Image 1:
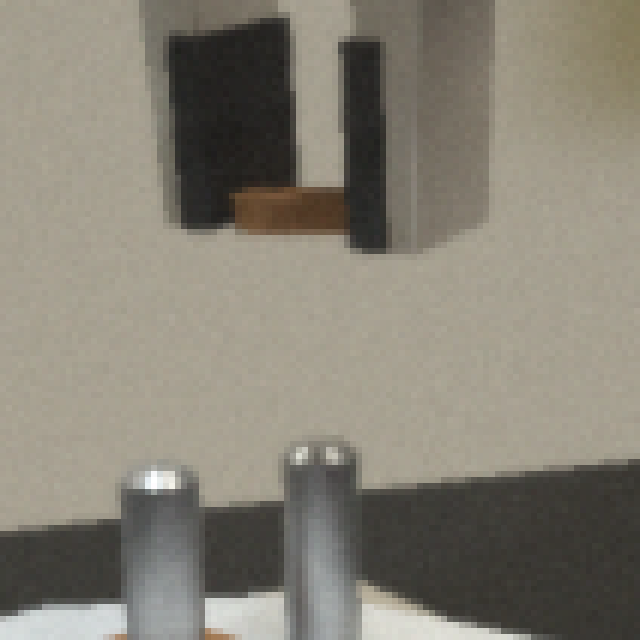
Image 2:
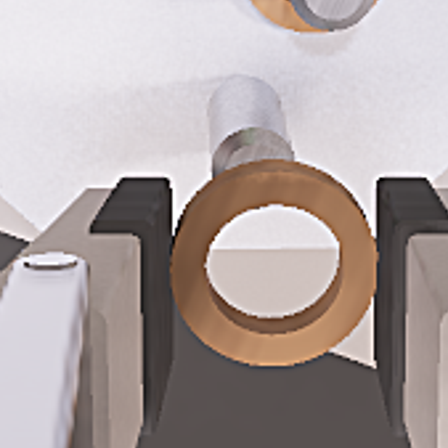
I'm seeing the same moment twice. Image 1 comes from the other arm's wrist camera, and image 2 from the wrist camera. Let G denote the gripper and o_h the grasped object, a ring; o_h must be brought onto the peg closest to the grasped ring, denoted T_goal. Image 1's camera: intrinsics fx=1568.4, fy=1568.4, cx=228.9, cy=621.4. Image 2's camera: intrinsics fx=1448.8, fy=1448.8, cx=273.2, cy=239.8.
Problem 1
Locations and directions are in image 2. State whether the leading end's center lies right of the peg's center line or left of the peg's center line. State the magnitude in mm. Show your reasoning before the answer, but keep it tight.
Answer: Leading end at (272, 255), peg at (254, 172)
Gap along the axis ≈ 33.6 mm
Pushed straight on, it lands at (258, 174)
Its miss has a component of 3.1 px right
Scale that way ≈ 6.81 px/mm
Offset = 3.1 / 6.81 = 0.5 mm
=> Right, 0.5 mm
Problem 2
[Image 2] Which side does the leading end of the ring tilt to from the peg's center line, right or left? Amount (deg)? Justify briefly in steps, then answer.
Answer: Leading end at (272, 255)
10 mm back along its center line: (277, 285)
If it were straight, that would be at (277, 285)
The difference has a component of 0.0 px right
At about 8.43 px/mm, that's 0.0 / 8.43 = 0.0 mm
Its tail end leans asin(0.0 / 10) = 0° that way
=> 0°
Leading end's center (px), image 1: (316, 228)
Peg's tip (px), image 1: (320, 442)
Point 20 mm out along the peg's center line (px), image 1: (319, 317)
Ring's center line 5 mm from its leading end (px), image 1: (316, 194)
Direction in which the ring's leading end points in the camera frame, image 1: [0.03, 0.95, 0.32]
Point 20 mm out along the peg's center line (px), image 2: (262, 217)
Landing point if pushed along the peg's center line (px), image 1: (319, 441)
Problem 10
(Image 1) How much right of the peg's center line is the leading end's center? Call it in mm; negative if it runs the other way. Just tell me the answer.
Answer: -0.2
